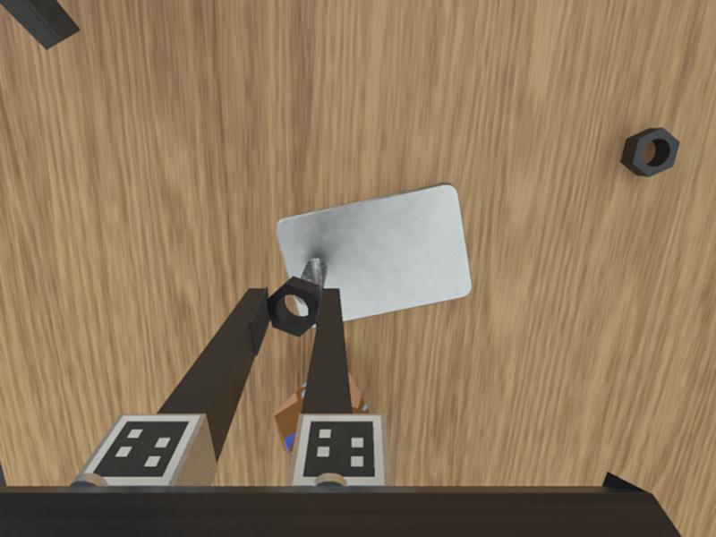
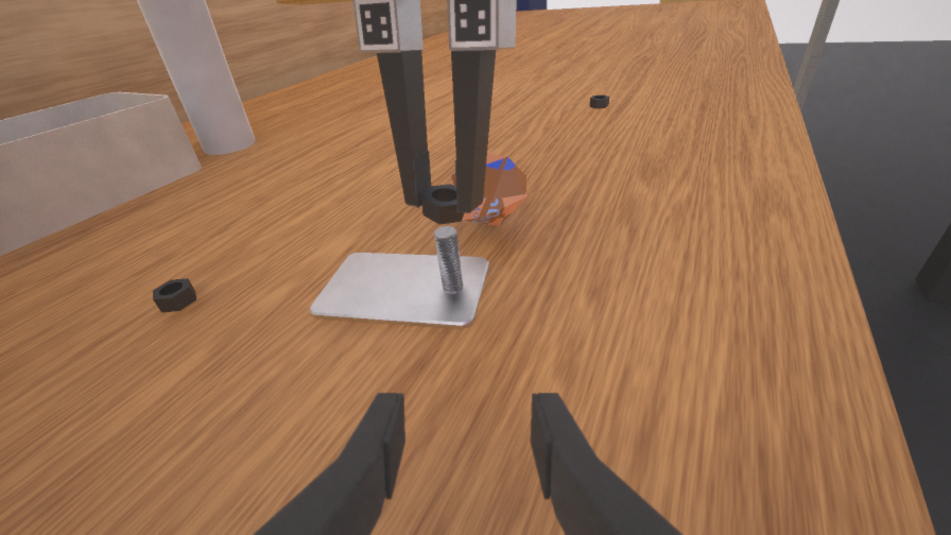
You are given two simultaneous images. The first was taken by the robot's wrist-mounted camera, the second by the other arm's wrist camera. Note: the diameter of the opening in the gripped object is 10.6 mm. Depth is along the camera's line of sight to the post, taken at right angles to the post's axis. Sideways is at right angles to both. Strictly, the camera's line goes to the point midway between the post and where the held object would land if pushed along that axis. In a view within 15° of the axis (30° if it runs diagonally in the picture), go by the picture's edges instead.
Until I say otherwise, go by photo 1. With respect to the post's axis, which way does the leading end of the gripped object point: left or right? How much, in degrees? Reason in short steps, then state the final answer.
Leading end at [300, 301]
10 mm back along its center line: [290, 312]
If it were straight, that would be at [295, 313]
The difference has a component of 5.2 px left
At about 3.22 px/mm, that's 5.2 / 3.22 = 1.6 mm
Its rear end leans asin(1.6 / 10) = 9° that way, so its leading end points right
=> 9 degrees right

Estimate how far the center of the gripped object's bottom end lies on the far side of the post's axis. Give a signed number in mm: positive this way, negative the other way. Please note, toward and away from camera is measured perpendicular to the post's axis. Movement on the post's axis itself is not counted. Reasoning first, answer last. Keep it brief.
Photo 1: leading end at [300, 301], post at [308, 293]
Photo 2: leading end at [444, 212], post at [445, 231]
Let g be the gap along the axis, d the offset away from photo 1's camera, and s the offset to the right in photo 1
s ≈ -1.7 mm
In photo 1 it looks 3.3 mm out along the axis: 0.37 g + 0.93 d + 0.01 s = 3.3
In photo 2 it looks 7.5 mm out along the axis: 0.87 g + 0.31 d + 0.39 s = 7.5
Solving: g = 9.5 mm, d = -0.2 mm
=> -0.2
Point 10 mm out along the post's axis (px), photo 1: [304, 304]
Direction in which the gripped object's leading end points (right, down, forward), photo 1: [0.17, -0.27, 0.95]
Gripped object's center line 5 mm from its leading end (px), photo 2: [444, 202]
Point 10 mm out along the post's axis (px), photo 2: [442, 210]
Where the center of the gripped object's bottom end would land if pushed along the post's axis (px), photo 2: [447, 232]
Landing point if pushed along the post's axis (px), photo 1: [303, 291]

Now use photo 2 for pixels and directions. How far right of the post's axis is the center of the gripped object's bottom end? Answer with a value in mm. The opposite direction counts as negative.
0.8

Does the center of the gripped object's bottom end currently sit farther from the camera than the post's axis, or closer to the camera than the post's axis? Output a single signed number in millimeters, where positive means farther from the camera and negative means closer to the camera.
-1.4
